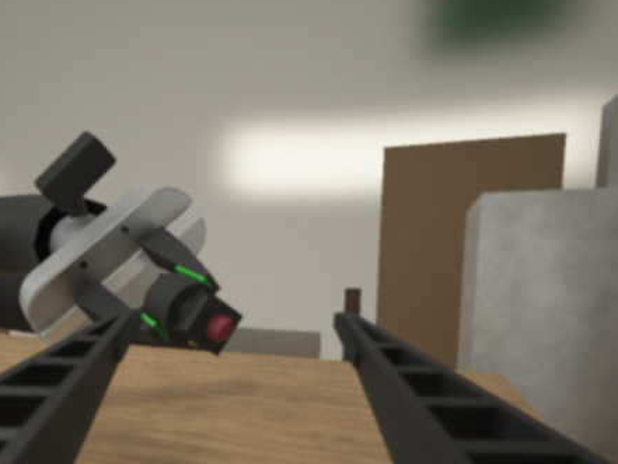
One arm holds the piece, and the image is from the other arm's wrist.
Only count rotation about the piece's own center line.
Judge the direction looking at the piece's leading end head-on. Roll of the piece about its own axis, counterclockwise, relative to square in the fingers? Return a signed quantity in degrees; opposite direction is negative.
16

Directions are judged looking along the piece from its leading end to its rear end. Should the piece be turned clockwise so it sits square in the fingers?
Yes

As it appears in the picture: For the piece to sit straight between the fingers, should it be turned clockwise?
Yes
